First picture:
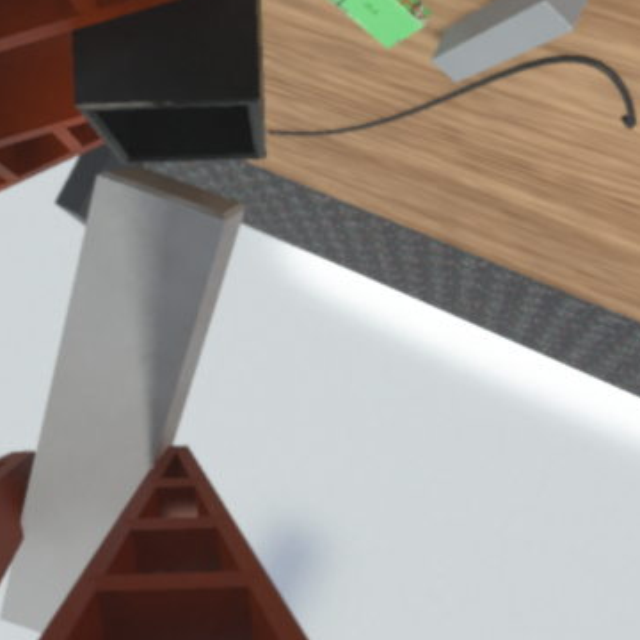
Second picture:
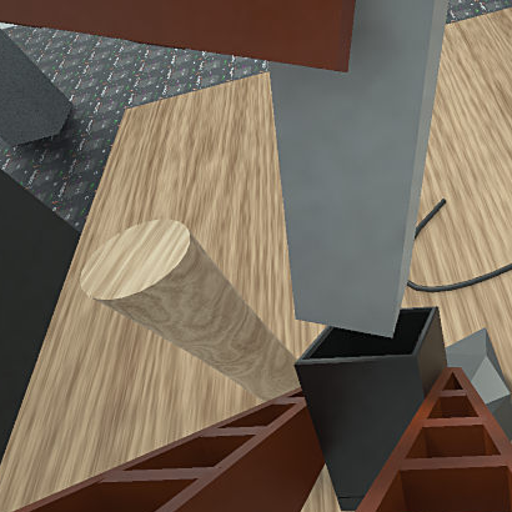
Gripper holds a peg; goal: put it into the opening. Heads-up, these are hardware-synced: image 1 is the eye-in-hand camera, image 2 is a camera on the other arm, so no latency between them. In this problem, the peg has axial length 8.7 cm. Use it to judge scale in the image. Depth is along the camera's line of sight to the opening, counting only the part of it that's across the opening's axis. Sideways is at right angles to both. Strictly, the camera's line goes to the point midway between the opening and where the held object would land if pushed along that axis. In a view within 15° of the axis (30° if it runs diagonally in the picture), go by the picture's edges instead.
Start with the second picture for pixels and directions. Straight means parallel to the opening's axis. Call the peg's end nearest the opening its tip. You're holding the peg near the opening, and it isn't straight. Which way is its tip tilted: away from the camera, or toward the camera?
away
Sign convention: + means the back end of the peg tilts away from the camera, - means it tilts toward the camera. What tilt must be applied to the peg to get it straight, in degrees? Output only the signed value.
+27
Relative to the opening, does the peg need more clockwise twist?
Yes.
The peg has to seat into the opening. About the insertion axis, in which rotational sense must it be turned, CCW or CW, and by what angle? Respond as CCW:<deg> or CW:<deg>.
CW:2
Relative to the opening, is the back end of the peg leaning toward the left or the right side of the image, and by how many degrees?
Toward the right side, 10 degrees
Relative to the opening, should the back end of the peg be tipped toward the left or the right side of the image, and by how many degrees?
Toward the left side, 10 degrees
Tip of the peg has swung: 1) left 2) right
1
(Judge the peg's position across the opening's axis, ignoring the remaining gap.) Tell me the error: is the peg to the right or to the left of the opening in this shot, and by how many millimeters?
To the left, 1.9 millimeters
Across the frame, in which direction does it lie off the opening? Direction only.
left
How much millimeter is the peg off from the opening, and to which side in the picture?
1.9 mm to the left
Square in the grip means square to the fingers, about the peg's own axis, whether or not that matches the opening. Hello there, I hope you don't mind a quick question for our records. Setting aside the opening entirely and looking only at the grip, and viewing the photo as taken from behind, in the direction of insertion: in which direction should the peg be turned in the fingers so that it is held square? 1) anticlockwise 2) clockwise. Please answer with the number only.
2
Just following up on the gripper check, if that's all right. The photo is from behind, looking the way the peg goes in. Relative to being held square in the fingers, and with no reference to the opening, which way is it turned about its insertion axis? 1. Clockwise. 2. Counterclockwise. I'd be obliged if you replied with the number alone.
2
